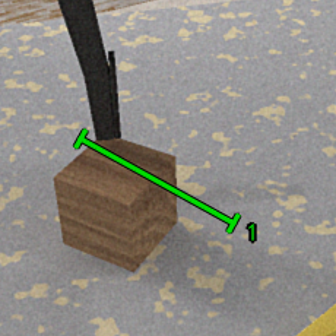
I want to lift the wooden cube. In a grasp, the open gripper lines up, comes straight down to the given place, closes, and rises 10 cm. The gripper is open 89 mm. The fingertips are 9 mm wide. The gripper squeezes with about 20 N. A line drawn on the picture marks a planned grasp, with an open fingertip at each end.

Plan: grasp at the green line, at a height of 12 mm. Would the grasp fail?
Yes
